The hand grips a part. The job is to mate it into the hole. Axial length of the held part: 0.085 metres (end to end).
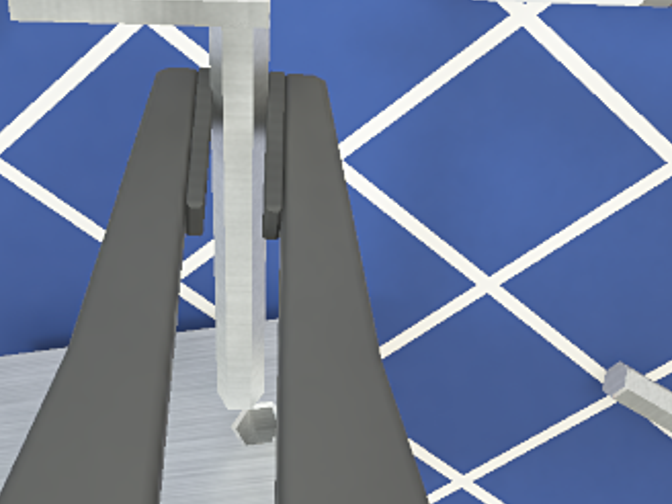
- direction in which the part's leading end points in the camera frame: [-0.02, 0.81, 0.58]
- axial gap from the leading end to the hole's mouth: 5.7 mm
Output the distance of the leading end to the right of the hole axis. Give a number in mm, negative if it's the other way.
-1.1
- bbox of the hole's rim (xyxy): [235, 404, 280, 442]
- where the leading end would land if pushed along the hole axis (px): (248, 415)
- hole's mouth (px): (258, 423)
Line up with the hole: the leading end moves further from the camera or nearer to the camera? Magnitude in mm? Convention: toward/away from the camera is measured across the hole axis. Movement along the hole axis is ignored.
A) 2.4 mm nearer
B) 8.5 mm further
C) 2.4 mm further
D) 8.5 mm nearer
A
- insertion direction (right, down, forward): [0.22, 0.82, 0.53]
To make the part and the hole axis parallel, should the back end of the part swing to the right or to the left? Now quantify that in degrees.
12° left
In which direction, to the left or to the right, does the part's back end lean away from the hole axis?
right
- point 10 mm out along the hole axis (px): (244, 385)
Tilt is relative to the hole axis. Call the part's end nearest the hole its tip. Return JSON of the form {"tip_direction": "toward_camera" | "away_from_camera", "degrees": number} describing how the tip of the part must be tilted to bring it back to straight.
{"tip_direction": "toward_camera", "degrees": 7}
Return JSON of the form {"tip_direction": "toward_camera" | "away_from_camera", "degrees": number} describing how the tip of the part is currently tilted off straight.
{"tip_direction": "away_from_camera", "degrees": 7}
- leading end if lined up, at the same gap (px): (250, 402)
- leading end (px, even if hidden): (240, 394)
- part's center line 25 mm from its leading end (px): (240, 295)
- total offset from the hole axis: 2.7 mm
